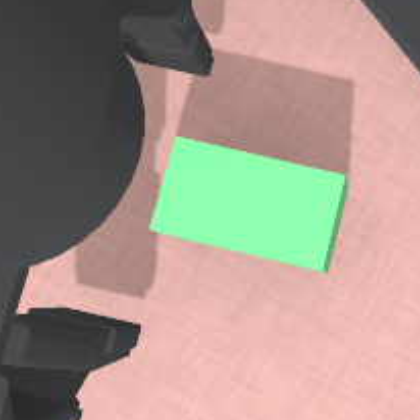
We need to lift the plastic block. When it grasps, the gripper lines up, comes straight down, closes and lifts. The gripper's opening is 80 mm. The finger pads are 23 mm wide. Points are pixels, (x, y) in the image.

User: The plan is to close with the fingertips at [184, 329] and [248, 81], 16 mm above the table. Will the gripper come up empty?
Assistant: No.
